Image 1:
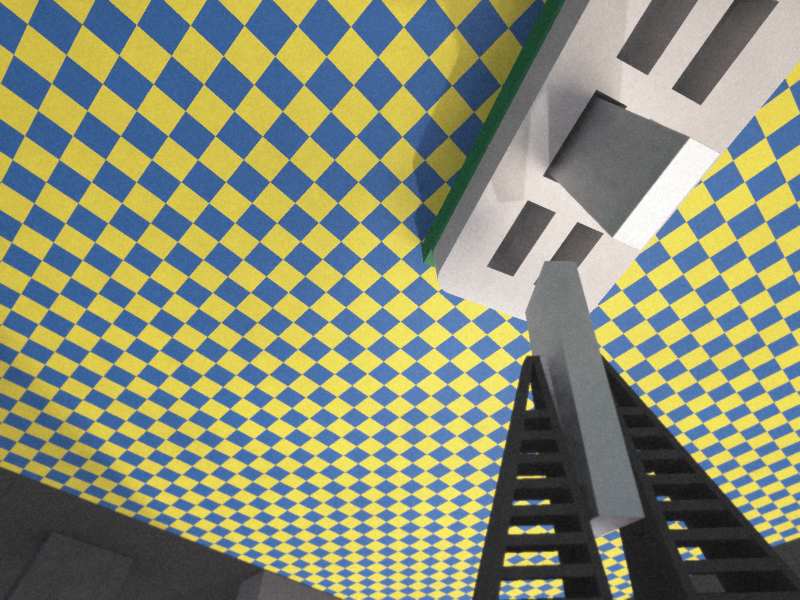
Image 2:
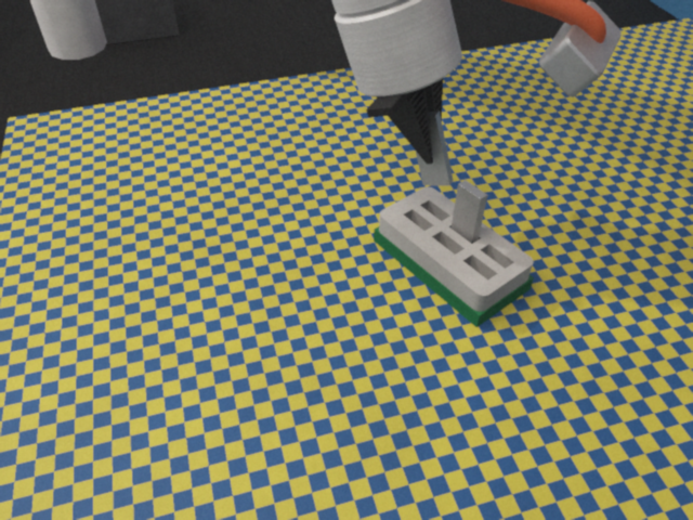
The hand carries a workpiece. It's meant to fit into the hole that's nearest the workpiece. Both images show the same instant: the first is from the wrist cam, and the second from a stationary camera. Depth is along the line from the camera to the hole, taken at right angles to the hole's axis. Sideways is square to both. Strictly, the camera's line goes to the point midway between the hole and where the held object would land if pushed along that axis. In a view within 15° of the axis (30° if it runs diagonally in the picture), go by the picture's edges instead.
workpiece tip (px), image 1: (548, 288)
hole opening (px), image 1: (520, 240)
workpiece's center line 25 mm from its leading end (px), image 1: (567, 378)
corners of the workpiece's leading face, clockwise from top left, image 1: (544, 260), (575, 261), (551, 312), (525, 311)
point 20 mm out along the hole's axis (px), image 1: (538, 274)
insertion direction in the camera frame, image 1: [-0.02, -0.56, 0.83]
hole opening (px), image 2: (435, 210)
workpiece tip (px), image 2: (438, 183)
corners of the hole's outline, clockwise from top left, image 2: (419, 205), (428, 200), (450, 215), (441, 221)
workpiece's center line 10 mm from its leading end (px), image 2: (435, 171)
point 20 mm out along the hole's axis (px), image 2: (437, 190)
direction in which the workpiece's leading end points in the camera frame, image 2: [0.27, 0.81, 0.52]
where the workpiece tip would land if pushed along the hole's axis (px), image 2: (434, 210)
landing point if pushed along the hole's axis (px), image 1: (521, 241)
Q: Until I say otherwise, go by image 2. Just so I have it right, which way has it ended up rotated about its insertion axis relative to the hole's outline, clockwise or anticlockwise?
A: Anticlockwise
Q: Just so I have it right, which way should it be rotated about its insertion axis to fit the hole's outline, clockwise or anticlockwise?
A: Clockwise
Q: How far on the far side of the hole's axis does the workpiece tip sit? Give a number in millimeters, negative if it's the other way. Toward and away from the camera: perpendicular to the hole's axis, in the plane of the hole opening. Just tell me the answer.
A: 0
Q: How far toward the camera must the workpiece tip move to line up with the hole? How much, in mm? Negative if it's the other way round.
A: 0
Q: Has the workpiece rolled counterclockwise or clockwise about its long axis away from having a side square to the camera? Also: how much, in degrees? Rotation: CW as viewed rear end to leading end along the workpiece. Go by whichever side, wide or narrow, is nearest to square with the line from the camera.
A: 27° clockwise
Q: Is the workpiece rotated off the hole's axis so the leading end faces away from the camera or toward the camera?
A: toward
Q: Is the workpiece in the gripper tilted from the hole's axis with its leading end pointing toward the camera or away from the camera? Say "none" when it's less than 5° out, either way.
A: toward
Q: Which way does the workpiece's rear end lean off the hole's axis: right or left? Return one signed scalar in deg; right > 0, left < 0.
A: -17
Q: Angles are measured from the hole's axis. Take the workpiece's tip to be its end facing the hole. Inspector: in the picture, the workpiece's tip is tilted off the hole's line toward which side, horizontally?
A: Right
